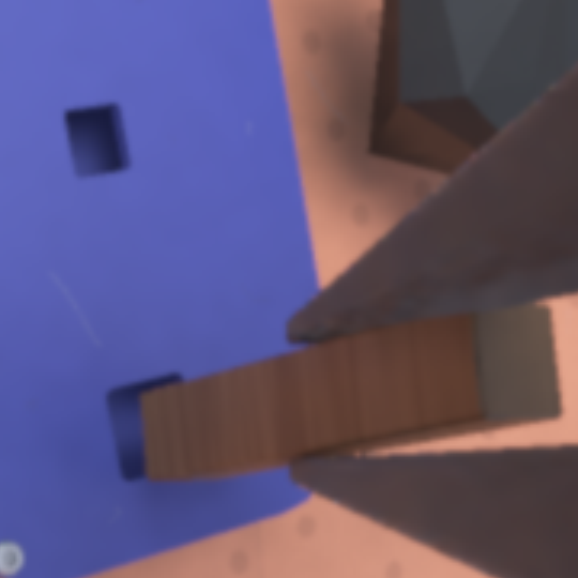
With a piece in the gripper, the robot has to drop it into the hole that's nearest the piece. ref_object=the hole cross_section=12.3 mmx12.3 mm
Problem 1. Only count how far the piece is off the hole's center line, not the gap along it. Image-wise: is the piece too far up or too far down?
Too far down
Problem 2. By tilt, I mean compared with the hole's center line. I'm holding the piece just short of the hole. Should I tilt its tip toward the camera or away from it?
Away from the camera.
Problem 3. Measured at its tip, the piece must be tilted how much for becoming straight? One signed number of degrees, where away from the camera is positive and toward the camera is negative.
+2°
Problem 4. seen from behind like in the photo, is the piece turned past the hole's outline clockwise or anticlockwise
clockwise
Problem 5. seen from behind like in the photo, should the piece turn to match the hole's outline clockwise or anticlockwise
anticlockwise
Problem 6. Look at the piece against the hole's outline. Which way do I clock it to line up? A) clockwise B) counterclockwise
B
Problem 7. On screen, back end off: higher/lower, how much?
Higher, 8°
